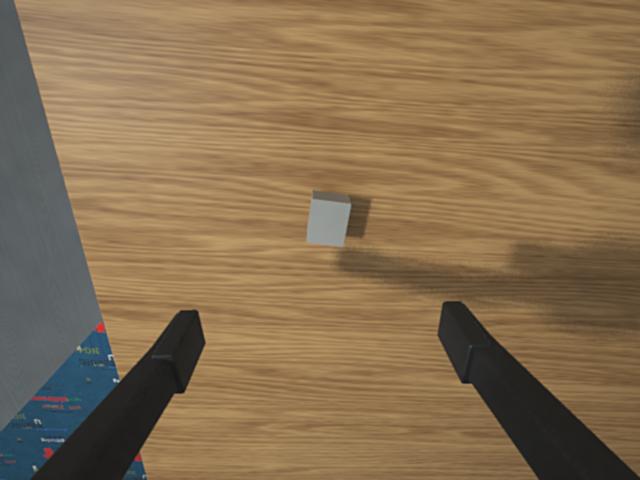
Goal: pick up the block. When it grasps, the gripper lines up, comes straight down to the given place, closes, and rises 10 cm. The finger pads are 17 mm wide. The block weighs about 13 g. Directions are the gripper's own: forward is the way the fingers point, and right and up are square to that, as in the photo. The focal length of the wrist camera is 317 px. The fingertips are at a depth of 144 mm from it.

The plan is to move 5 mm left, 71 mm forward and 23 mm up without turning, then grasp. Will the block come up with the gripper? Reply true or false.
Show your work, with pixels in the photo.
Open fingertips: (223, 221) and (396, 216)
Their height above the table: 23 mm
Way in: clear.
Between the pads: nothing. They close 4 mm short of it.
Answer: false

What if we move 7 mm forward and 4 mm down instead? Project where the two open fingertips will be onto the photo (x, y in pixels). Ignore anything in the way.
(208, 324) and (433, 316)
